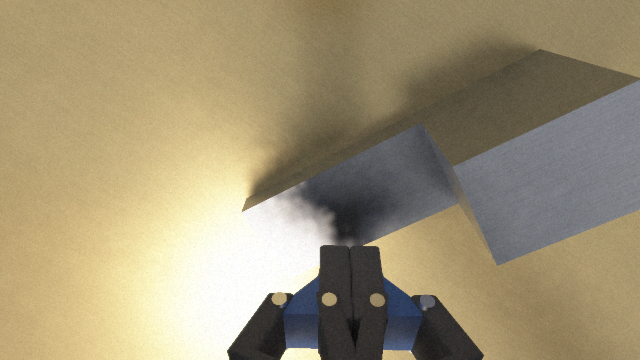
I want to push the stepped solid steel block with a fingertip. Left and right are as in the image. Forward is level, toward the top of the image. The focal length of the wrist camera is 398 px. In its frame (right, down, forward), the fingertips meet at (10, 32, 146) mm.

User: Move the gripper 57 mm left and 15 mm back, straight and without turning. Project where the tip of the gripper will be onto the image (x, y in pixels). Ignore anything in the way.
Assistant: (197, 296)

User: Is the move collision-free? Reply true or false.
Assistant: true

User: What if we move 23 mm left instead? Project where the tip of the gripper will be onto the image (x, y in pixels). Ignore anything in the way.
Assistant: (284, 266)
